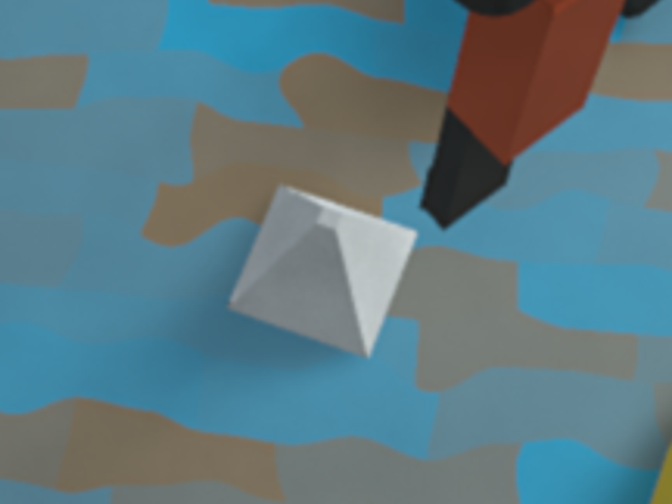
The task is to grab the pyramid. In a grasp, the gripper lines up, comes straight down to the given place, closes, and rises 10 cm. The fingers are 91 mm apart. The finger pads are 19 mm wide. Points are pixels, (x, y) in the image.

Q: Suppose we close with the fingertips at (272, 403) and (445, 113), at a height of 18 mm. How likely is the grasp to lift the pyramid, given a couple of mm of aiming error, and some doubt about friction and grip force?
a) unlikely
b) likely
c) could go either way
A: c
